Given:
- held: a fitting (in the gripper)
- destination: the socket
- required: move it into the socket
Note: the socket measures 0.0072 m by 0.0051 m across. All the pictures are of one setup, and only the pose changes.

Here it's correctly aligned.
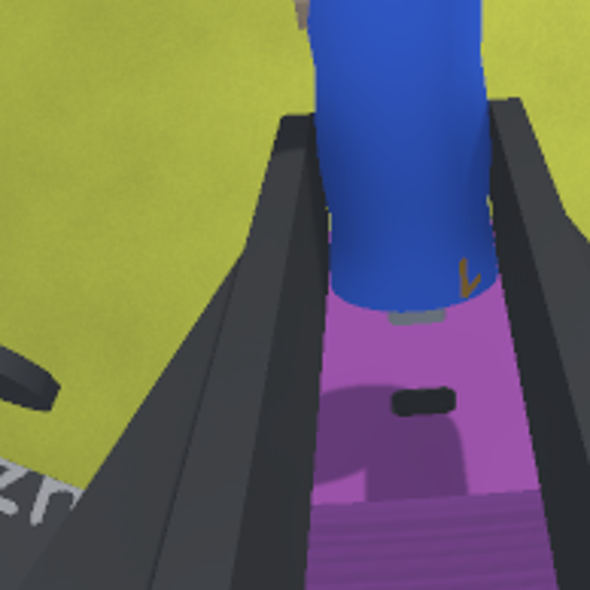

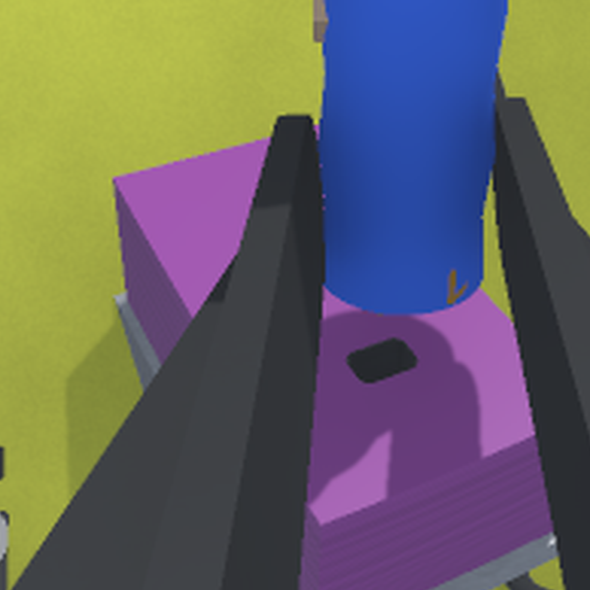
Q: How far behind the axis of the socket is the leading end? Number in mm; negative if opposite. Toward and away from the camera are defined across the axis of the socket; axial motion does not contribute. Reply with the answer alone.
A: 4.3
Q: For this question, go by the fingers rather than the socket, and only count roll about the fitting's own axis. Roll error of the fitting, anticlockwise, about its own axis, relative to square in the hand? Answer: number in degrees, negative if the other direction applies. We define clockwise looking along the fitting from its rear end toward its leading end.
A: -0.6
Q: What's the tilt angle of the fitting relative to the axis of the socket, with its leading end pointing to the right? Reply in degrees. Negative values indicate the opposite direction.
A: 1.2

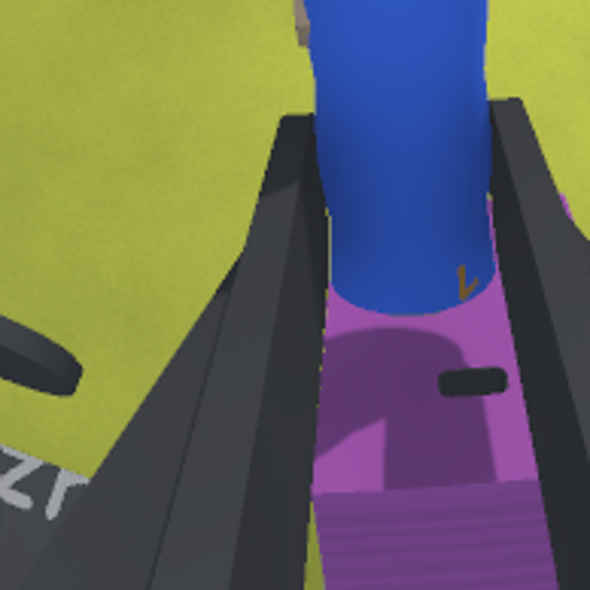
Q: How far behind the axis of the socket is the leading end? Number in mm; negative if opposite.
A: 8.3
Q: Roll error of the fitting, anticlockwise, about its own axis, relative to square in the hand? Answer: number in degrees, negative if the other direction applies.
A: 0.0
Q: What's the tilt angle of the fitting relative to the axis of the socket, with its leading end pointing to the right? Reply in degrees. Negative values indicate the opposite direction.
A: -0.7
